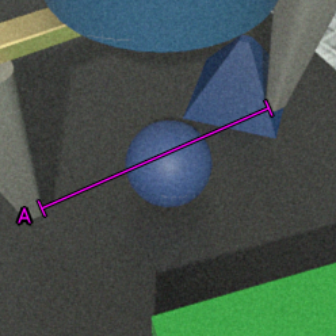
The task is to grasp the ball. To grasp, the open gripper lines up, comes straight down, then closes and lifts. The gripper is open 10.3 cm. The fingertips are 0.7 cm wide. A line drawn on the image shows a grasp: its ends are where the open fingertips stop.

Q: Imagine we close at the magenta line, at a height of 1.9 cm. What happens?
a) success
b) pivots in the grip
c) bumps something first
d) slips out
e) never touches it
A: a
